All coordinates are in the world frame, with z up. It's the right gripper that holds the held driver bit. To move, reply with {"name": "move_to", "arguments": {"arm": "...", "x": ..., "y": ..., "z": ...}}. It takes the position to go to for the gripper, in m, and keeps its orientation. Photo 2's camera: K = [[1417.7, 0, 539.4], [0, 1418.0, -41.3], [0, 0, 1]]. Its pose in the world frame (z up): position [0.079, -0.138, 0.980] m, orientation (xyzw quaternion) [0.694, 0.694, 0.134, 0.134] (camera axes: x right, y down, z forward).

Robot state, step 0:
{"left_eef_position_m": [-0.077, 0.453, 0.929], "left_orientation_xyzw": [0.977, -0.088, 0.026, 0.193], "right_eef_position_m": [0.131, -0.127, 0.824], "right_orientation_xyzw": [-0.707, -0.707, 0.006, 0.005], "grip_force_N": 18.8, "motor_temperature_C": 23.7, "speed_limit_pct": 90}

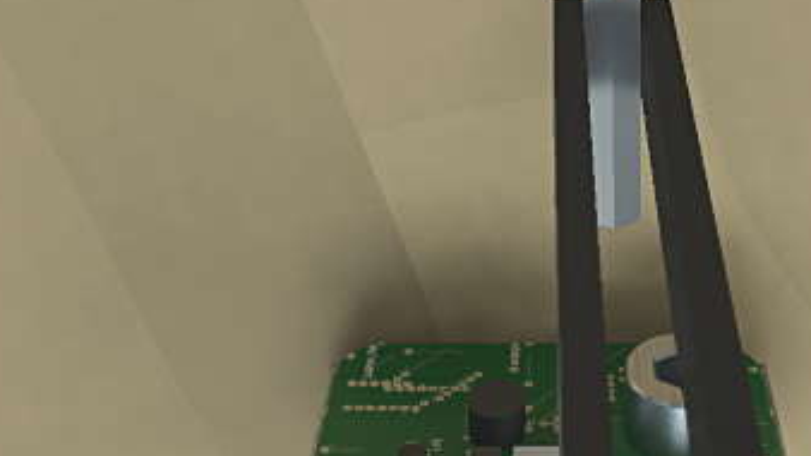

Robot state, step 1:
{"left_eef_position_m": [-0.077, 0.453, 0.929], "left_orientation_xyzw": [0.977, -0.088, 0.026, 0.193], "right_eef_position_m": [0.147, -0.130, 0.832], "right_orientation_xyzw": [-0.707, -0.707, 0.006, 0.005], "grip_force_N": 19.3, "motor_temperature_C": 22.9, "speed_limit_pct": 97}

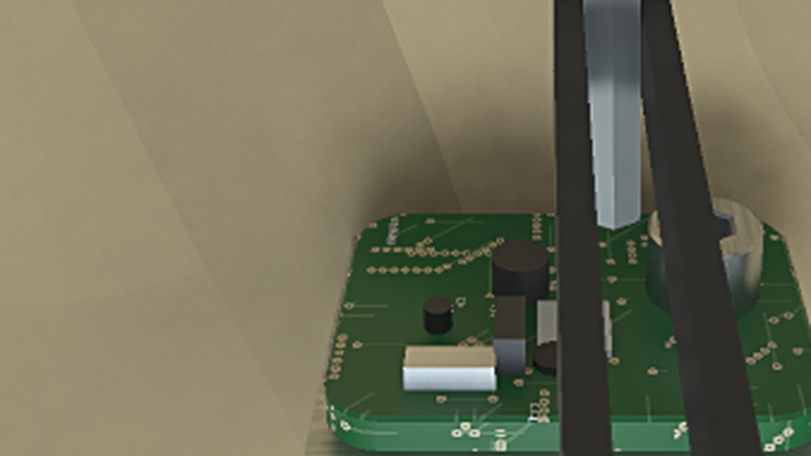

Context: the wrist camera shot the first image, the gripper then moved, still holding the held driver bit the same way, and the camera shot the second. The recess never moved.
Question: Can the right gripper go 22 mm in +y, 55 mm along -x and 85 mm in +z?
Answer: {"name": "move_to", "arguments": {"arm": "right", "x": 0.092, "y": -0.108, "z": 0.917}}
